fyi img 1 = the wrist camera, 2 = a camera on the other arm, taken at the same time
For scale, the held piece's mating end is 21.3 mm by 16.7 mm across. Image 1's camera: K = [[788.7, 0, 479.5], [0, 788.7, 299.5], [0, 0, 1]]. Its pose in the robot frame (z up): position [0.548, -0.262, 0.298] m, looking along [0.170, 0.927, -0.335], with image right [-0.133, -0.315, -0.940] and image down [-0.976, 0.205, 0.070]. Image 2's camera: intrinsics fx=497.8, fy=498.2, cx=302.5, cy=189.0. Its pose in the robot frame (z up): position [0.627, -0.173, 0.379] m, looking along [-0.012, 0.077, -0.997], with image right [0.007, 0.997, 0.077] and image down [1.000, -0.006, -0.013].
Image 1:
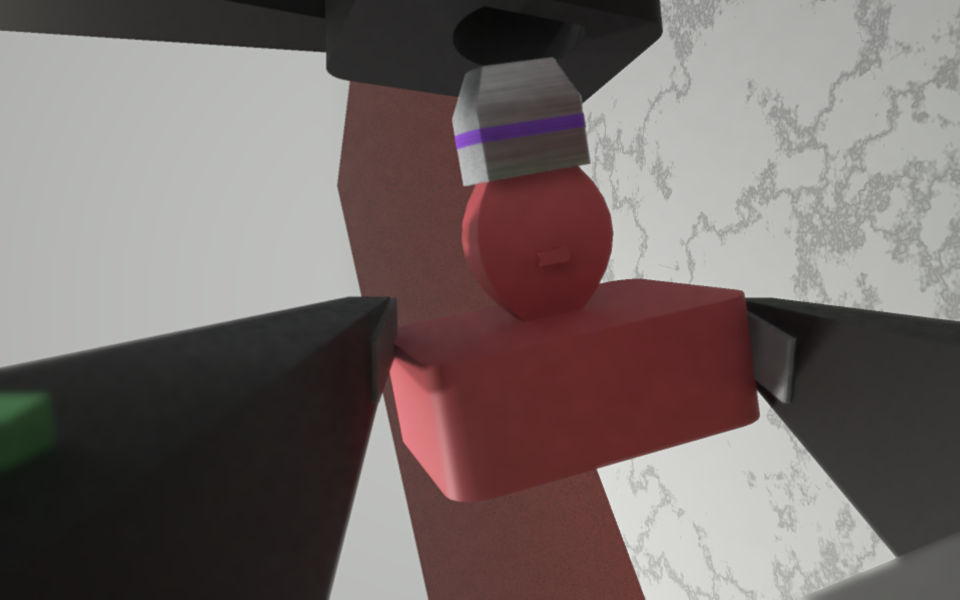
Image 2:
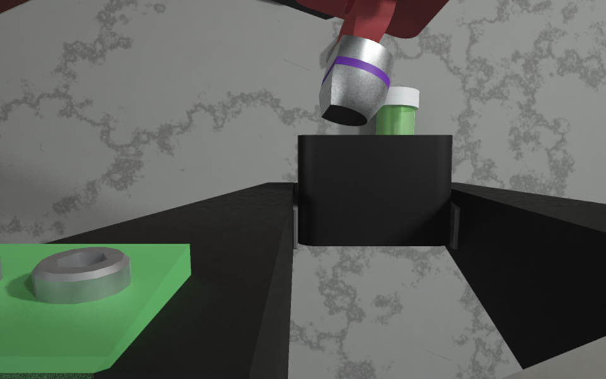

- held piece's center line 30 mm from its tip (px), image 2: (366, 14)
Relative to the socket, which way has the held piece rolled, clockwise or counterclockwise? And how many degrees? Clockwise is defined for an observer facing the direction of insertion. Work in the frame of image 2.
counterclockwise, 8°
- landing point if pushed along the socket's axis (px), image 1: (507, 34)
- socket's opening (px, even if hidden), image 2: (339, 137)
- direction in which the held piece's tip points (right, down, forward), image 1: [-0.17, -0.98, -0.13]
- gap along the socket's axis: 6 mm
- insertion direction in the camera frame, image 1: [-0.04, -0.98, 0.20]
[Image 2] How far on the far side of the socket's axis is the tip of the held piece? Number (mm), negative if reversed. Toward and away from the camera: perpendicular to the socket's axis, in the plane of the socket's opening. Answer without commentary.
-2
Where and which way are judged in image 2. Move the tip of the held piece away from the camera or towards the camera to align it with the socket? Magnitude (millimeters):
away, 2 mm
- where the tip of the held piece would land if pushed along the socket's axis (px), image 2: (340, 137)
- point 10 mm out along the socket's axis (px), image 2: (339, 100)
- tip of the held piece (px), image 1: (509, 67)
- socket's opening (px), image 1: (519, 36)
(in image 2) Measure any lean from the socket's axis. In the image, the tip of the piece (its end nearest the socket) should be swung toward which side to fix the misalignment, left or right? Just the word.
right
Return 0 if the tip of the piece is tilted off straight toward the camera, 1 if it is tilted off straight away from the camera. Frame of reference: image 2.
0
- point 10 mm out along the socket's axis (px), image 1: (522, 93)
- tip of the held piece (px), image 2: (340, 115)
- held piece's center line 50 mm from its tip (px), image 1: (557, 364)
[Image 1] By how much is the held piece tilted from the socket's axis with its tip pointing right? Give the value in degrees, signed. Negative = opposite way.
-6
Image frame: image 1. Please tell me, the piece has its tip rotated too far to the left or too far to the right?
Too far to the left.
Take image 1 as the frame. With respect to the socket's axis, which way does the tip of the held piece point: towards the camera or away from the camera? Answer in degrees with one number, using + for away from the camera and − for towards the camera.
-20
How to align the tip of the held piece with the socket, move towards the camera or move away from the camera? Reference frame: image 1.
away
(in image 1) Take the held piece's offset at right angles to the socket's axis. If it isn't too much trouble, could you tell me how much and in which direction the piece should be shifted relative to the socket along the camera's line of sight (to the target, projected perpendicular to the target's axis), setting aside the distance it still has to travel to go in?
1 mm away from the camera
